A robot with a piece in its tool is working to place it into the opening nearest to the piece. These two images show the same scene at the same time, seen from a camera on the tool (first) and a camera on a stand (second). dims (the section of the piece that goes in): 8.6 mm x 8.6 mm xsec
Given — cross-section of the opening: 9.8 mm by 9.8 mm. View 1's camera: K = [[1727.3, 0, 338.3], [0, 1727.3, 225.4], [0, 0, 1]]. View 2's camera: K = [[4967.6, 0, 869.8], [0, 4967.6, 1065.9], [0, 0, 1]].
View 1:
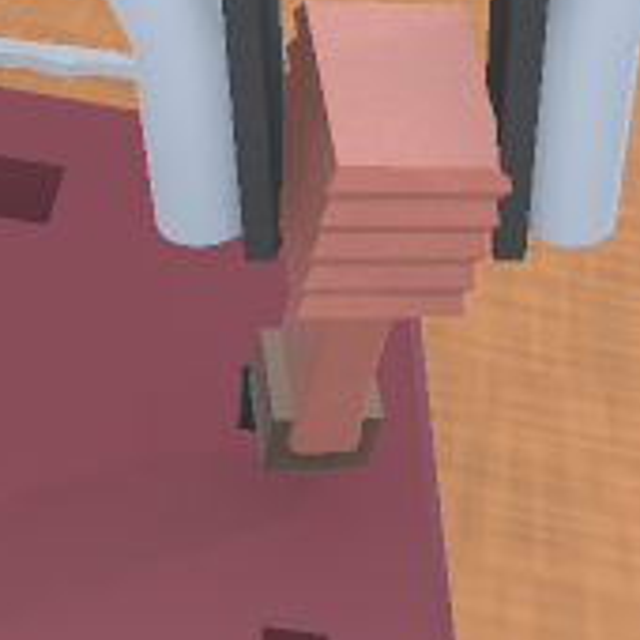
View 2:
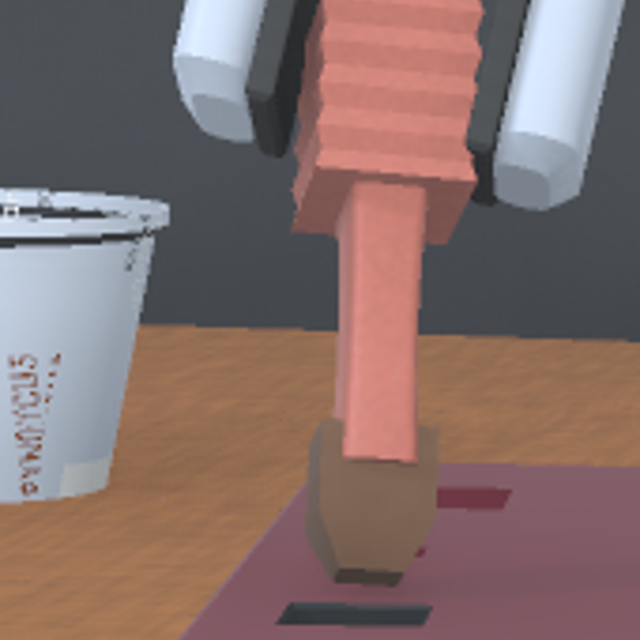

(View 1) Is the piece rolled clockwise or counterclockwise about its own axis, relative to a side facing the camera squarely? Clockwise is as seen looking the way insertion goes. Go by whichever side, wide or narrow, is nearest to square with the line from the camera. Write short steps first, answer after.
Across its leading end, its midline runs from (271, 448) to (328, 446)
Square to the camera, that would run from (271, 439) to (327, 455)
So it's rolled about 21° counterclockwise
Final answer: Counterclockwise
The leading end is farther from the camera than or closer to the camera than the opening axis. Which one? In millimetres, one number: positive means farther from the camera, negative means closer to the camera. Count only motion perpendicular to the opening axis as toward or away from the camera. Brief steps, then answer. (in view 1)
View 1: leading end at (299, 447), opening at (299, 403)
View 2: leading end at (368, 577), opening at (355, 614)
Let g be the gap along the axis, d the offset away from view 1's camera, and s the offset to the right in view 1
s ≈ 0.8 mm
In view 1 it looks -3.5 mm out along the axis: 0.85 g + 0.53 d = -3.5
In view 2 it looks 2.7 mm out along the axis: 0.99 g - 0.15 d + 0.03 s = 2.7
Solving: g = 1.4 mm, d = -8.8 mm
Final answer: -8.8
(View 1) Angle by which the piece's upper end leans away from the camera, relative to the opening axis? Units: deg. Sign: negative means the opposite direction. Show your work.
If it were straight, the piece would be seen about 56° from end-on
It's seen about 35° from end-on
Its upper end leans 56 - 35 = 21° closer to the camera, so its leading end points farther from the camera
Final answer: -21
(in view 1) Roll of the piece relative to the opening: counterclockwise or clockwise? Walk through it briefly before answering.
Across its leading end, its midline runs from (271, 448) to (328, 446)
Matched to the opening, that would run from (271, 442) to (328, 451)
So it's rolled about 12° counterclockwise
Final answer: Counterclockwise
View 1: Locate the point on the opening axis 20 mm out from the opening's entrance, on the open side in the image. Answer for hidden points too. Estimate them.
(341, 201)
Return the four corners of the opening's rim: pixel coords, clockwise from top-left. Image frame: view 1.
(245, 365), (353, 382), (355, 443), (241, 426)
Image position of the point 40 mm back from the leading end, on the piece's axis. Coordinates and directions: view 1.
(395, 110)
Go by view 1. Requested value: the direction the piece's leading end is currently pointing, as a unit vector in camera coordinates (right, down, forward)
[-0.17, 0.64, 0.74]
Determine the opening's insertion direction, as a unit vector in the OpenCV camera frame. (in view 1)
[-0.19, 0.88, 0.44]
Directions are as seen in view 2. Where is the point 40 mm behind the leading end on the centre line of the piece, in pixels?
(388, 53)
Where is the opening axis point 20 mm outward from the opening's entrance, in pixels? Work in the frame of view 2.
(355, 334)
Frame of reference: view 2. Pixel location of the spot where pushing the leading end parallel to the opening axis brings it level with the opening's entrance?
(368, 596)
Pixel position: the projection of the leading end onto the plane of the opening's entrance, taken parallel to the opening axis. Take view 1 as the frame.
(296, 461)
